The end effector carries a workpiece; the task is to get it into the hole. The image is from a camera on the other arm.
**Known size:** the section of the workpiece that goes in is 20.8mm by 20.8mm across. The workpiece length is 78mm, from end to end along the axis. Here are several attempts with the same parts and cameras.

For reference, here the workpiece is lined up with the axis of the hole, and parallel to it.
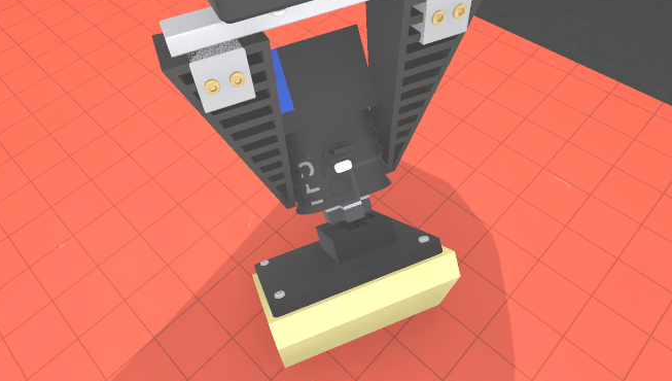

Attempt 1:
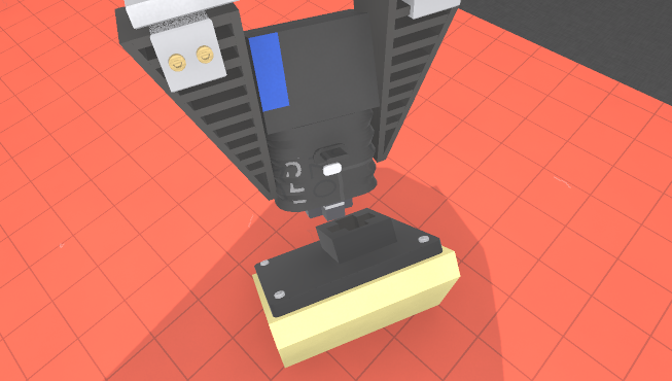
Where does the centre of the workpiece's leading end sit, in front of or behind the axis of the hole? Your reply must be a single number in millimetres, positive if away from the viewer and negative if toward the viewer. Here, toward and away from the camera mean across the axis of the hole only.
-4.8
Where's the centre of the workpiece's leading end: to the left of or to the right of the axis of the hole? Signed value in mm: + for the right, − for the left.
-8.2
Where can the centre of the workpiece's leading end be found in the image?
x=328, y=208
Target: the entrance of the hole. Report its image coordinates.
x=350, y=222

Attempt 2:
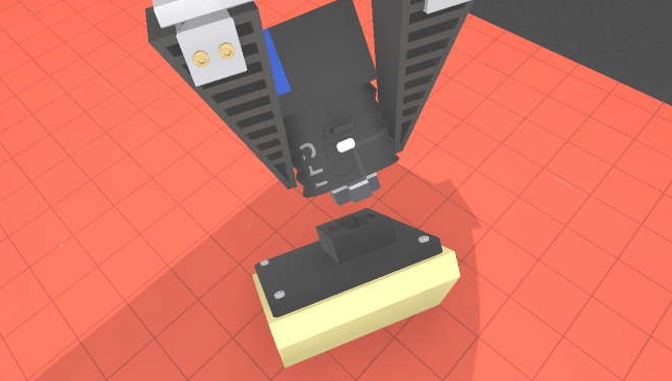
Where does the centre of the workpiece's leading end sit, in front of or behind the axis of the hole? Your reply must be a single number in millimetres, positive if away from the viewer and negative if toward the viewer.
-2.1
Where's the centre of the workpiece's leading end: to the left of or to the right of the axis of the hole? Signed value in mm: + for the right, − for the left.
6.2
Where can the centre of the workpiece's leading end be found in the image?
x=357, y=195
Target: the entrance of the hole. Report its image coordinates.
x=350, y=222

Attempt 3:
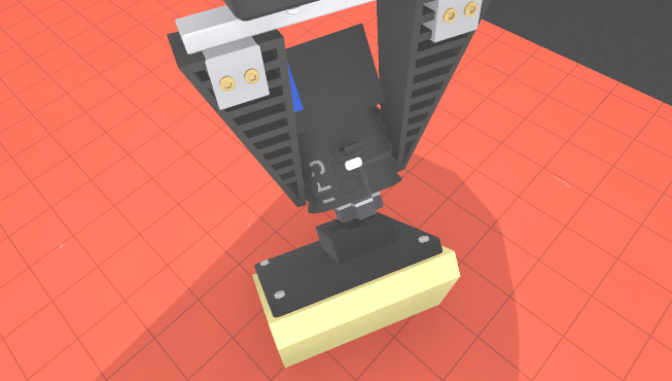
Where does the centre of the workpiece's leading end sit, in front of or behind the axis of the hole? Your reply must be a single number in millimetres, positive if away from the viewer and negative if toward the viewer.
1.4
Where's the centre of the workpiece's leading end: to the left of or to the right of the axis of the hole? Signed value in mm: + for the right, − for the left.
5.4
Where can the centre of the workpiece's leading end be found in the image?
x=360, y=213
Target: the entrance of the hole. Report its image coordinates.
x=350, y=222
